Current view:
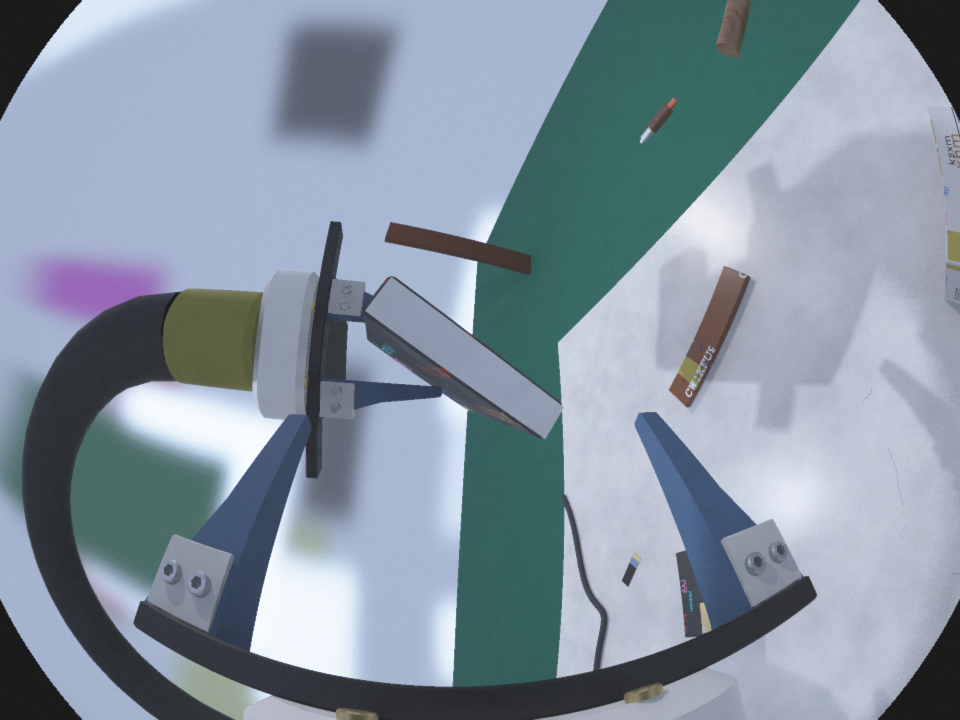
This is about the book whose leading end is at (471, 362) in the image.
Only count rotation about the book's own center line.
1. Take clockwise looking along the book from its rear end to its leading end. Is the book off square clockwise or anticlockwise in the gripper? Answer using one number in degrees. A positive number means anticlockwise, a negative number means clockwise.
31
